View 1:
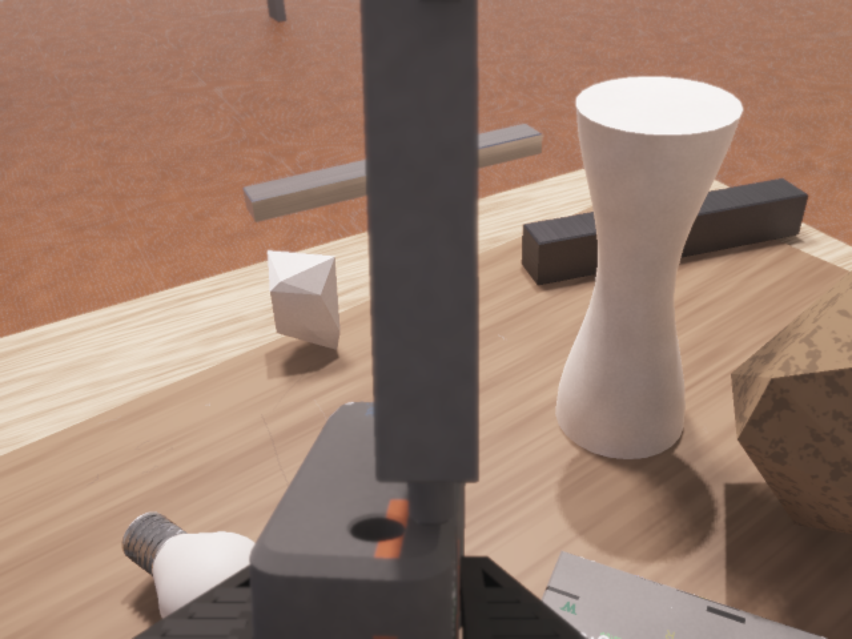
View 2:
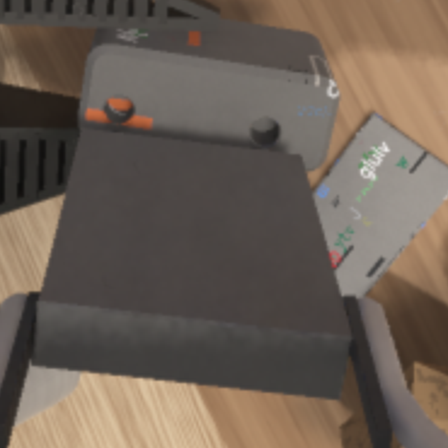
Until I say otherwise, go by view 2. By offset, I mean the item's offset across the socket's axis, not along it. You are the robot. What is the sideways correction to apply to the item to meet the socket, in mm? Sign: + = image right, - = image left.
+1 mm

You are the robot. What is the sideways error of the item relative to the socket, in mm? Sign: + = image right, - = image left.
-1 mm

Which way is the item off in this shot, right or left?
It's off to the left.

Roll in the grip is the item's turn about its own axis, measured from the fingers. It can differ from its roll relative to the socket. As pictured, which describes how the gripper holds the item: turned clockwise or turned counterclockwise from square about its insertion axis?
It's held turned clockwise from square.

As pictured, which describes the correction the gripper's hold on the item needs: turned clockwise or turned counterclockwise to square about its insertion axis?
It needs to be turned counterclockwise.

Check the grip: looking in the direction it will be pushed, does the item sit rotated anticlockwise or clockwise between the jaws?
It sits rotated clockwise between the jaws.

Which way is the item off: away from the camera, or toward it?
away
